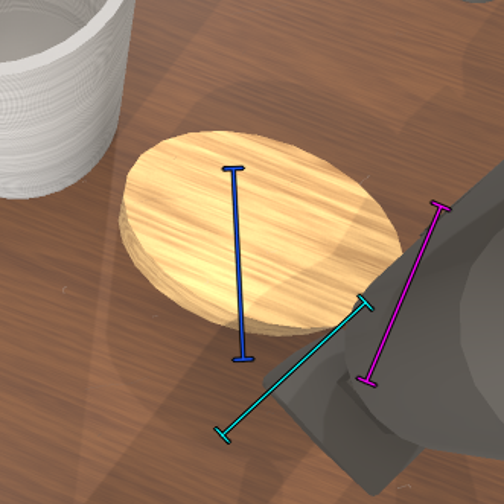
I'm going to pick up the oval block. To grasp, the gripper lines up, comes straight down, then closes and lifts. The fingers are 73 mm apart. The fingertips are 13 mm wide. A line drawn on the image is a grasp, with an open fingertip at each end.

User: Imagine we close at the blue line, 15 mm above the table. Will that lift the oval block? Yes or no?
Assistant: No
